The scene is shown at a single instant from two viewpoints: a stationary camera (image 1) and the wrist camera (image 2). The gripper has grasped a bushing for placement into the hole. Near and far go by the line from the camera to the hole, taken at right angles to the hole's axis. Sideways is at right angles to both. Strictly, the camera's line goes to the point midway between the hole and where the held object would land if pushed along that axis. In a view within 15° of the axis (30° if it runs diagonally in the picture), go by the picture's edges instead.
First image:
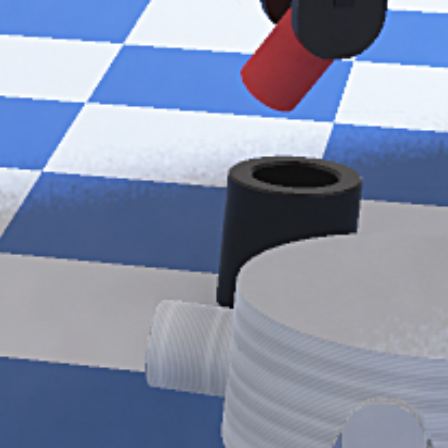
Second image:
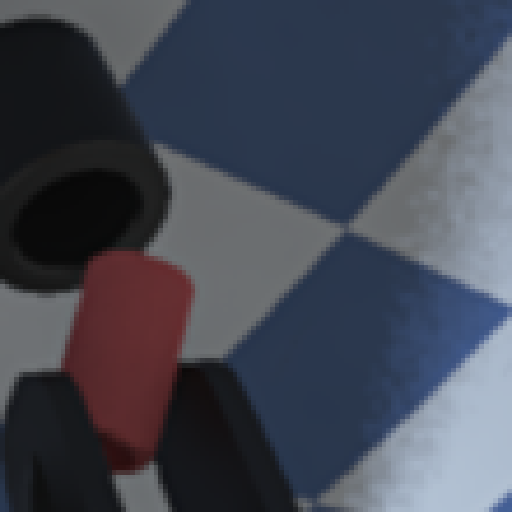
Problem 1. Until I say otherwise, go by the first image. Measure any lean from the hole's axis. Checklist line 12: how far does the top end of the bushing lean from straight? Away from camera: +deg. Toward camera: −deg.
-19°
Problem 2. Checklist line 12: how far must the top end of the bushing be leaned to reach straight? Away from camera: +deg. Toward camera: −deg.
19°
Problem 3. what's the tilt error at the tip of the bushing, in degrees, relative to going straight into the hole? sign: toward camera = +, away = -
-19°
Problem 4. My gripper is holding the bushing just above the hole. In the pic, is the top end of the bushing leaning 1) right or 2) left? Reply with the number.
1
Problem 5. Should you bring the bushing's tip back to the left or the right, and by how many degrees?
The right, 30°
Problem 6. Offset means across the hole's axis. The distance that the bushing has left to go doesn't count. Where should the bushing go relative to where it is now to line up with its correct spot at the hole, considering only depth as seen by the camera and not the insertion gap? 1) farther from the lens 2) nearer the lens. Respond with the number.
1
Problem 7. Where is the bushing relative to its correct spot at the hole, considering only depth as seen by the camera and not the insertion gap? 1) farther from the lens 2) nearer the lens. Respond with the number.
2
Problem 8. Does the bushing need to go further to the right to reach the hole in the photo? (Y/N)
Y
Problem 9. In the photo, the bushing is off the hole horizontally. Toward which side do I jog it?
The right side
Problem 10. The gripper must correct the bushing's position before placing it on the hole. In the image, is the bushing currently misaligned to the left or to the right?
To the left
